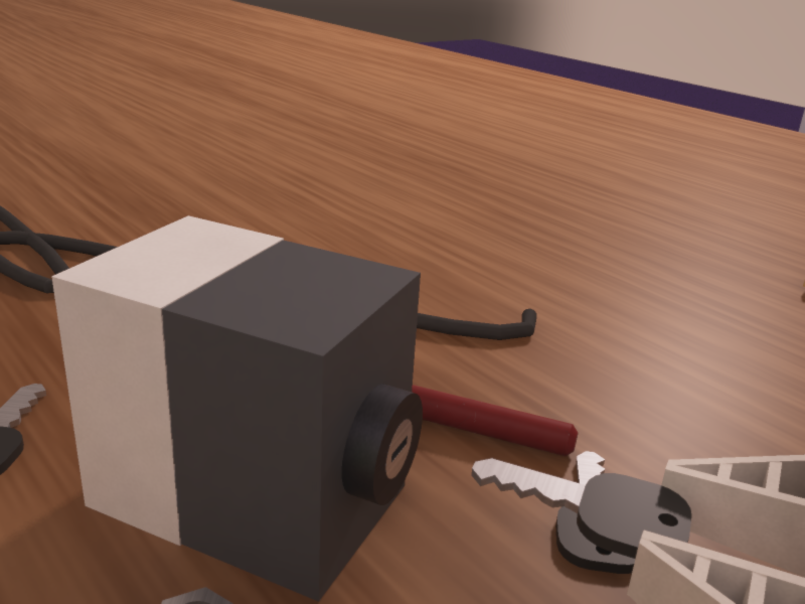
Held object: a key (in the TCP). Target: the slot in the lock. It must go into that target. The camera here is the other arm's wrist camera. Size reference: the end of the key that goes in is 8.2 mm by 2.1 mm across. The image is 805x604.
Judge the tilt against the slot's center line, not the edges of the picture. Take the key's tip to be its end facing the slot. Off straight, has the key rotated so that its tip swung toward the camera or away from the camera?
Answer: Toward the camera
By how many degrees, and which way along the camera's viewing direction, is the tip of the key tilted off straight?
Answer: 2.4° toward the camera
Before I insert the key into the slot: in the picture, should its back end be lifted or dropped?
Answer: Dropped
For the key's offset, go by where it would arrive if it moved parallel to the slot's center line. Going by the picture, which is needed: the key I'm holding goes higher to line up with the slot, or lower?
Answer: lower
